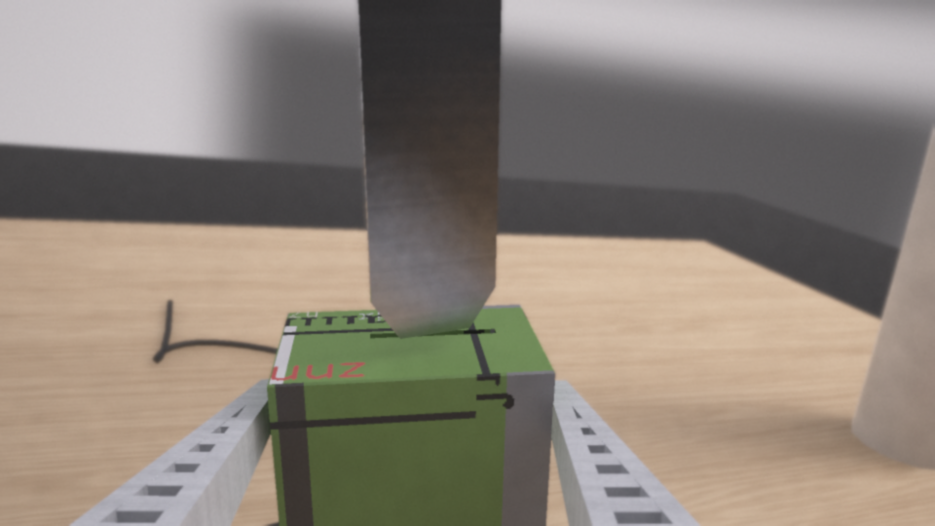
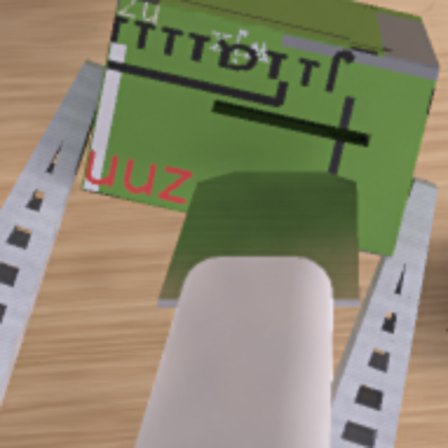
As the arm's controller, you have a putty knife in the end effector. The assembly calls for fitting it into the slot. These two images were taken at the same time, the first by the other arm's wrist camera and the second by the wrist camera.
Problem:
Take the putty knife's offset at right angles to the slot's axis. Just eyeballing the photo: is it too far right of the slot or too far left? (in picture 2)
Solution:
It's too far left.
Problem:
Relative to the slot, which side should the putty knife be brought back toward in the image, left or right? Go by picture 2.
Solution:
Right
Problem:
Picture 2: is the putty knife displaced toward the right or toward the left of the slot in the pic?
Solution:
toward the left
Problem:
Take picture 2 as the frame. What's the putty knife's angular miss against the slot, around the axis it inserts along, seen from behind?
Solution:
13 degrees counterclockwise
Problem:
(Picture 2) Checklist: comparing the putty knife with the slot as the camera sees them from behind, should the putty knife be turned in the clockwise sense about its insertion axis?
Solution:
Yes
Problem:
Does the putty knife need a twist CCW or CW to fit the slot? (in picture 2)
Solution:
It needs a 13° twist CW.
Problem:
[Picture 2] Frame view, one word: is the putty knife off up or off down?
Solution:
down
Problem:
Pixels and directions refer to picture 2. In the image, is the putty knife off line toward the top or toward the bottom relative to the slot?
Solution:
Toward the bottom
